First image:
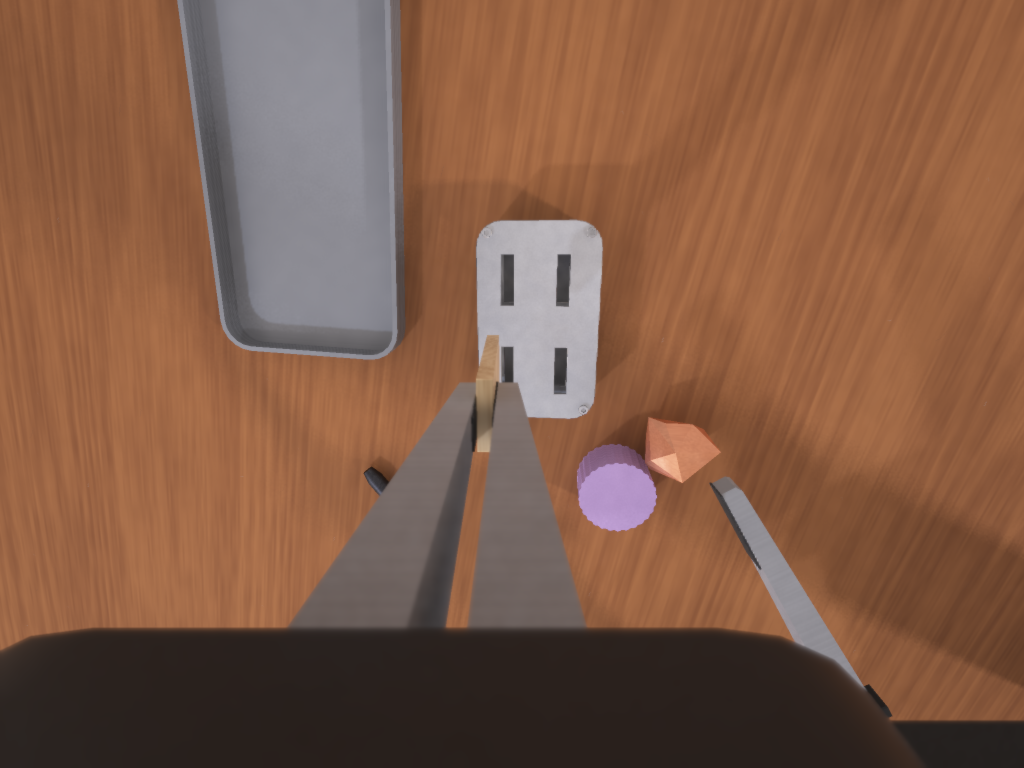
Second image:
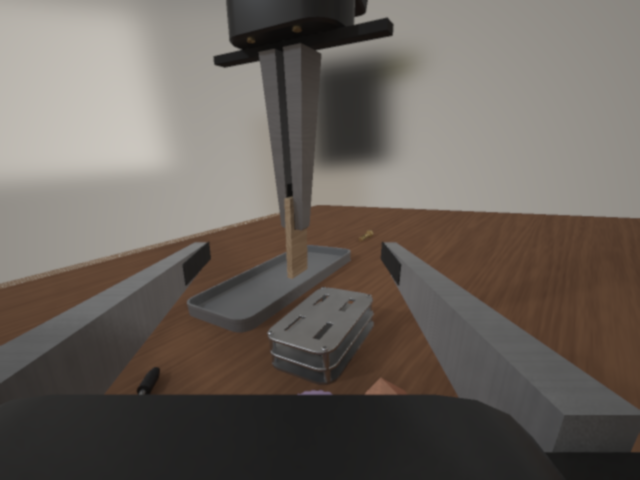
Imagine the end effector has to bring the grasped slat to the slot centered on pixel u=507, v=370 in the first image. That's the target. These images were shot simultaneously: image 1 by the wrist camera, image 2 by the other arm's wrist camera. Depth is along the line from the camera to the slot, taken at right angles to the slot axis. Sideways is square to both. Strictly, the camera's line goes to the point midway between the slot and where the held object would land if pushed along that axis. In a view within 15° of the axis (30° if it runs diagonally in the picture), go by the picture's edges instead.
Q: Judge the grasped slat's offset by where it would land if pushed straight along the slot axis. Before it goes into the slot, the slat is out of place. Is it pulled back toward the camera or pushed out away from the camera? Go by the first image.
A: Pulled back
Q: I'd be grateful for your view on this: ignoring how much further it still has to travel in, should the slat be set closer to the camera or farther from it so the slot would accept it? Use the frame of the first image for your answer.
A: farther
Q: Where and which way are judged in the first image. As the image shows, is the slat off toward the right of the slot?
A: No
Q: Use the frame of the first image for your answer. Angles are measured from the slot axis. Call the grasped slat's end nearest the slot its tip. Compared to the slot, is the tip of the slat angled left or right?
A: Left.
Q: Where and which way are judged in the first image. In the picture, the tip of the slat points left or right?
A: left
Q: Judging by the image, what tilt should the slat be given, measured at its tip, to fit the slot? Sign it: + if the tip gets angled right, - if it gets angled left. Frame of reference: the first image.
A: 5°
